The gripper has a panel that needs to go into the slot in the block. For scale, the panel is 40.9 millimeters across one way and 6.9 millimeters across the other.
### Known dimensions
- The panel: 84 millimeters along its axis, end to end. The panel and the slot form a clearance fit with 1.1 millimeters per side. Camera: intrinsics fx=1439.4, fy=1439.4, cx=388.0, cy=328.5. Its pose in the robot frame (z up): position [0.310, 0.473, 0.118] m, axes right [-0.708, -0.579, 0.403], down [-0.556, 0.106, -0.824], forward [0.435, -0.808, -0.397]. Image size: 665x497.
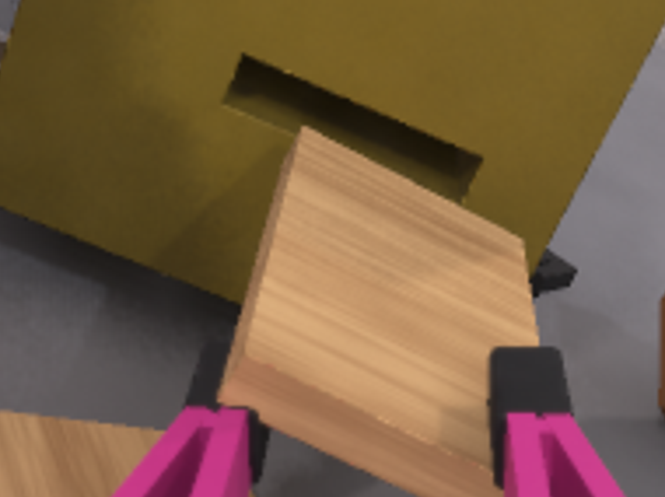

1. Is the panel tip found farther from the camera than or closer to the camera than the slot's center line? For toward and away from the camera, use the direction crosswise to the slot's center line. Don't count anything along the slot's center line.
farther
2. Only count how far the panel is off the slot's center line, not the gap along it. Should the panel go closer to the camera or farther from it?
Closer
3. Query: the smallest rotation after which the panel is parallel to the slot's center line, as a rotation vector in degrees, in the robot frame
[0, 0, 0]
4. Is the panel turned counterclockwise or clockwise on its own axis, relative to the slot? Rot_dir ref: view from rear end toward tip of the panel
clockwise
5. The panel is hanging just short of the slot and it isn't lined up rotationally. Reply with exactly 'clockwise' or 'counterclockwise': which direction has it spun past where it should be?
clockwise
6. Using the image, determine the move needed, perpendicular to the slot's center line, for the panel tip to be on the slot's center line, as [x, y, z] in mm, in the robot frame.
[9.3, 7.2, 5.7]
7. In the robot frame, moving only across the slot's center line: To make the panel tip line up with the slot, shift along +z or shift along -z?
+z
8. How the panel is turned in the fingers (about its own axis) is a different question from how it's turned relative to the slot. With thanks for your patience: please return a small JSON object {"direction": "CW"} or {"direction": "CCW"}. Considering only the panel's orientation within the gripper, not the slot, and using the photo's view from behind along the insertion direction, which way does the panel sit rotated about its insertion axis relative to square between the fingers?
{"direction": "CW"}
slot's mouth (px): (353, 131)
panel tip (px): (404, 200)
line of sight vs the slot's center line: 18°
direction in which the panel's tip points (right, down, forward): [0.02, -0.43, 0.90]
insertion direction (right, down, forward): [0.02, -0.43, 0.90]
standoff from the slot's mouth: 5.1 mm
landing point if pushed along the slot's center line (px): (404, 189)
